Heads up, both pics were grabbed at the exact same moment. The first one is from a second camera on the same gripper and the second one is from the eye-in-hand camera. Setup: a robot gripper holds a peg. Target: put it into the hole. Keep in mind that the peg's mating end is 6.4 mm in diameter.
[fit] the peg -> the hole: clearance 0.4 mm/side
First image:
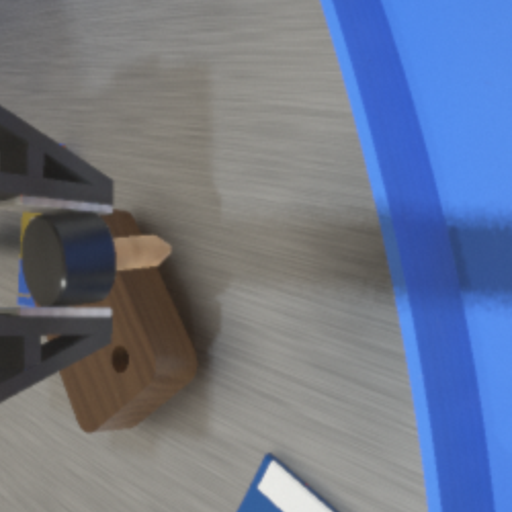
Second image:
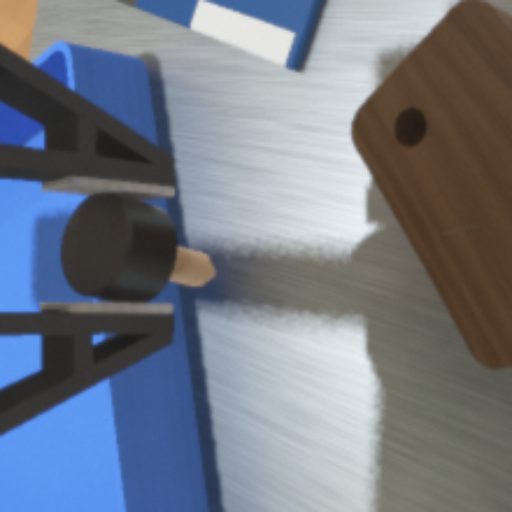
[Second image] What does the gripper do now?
Tilt the peg's rear end 9° toward the bottom of the picture and 5° away from the viewer, pivoting on its tip. Move the peg 31.5 mm toward the top of the picture and 29.7 mm toward the viewer. Then slide it straight in.
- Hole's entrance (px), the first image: (120, 359)
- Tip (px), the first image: (169, 248)
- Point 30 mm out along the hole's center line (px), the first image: (21, 363)
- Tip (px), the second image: (211, 273)
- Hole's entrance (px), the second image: (410, 127)
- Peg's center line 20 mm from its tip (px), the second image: (136, 253)
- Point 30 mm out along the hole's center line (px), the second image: (296, 96)
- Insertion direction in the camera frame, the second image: [0.80, 0.01, 0.60]
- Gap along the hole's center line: 16.0 mm
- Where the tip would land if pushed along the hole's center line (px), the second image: (270, 275)
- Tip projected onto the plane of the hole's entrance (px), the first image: (220, 253)
